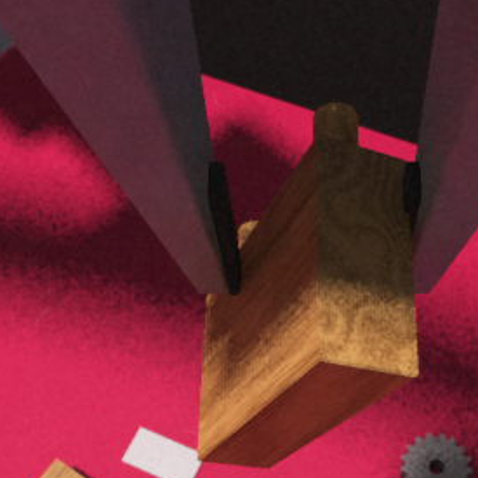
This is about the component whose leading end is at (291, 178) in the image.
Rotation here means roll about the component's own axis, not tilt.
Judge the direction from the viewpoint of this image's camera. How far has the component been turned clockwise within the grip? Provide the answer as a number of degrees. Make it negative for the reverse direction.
24.4
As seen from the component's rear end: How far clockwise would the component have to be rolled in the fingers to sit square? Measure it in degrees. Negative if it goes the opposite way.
-24.4
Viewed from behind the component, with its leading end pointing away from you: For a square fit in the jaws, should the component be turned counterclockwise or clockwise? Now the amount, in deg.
24.4° counterclockwise
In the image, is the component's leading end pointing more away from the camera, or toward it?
Away
